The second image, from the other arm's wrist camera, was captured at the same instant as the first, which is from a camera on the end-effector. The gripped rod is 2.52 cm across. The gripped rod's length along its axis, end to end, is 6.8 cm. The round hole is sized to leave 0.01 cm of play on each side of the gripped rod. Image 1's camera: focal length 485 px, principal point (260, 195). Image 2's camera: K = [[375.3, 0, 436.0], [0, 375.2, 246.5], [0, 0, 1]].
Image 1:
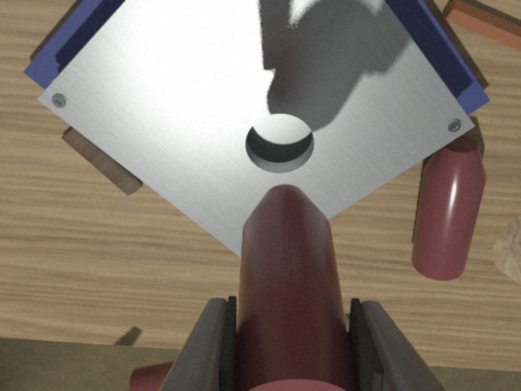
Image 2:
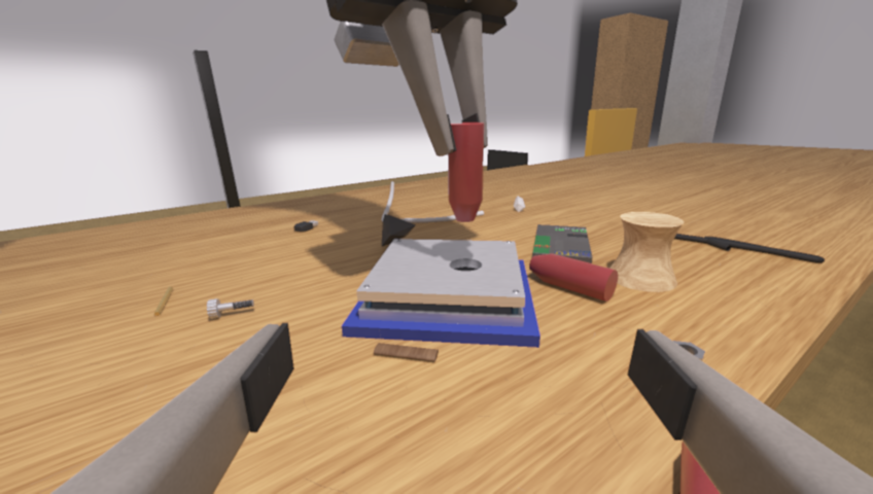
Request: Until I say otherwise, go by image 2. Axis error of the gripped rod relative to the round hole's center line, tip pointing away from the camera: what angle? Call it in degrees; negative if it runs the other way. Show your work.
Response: If it were straight, the gripped rod would be seen about 74° from end-on
It's seen about 74° from end-on
Its rear end leans 74 - 74 = 0°
So: 0
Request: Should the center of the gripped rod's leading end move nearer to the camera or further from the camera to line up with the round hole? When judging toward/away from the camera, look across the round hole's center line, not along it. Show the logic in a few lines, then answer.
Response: Image 2: tip at (465, 219), round hole at (465, 264)
Image 1: tip at (284, 202), round hole at (279, 144)
Let g be the gap along the axis, d the offset away from image 2's camera, and s the offset to the right in image 2
s ≈ -0.2 mm
In image 2 it looks 33.1 mm out along the axis: 0.92 g + 0.39 d = 33.1
In image 1 it looks 17.5 mm out along the axis: 0.52 g - 0.58 d + 0.63 s = 17.5
Solving: g = 35.4 mm, d = 1.4 mm
So: nearer
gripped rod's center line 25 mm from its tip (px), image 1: (287, 260)
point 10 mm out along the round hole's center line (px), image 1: (280, 159)
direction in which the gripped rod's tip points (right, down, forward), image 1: [0.01, -0.61, 0.79]
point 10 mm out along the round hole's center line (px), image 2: (465, 252)
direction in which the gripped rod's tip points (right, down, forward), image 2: [0.02, 0.94, 0.34]
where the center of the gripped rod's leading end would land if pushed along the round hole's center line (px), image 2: (465, 263)
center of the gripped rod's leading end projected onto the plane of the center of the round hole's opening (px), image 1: (282, 142)
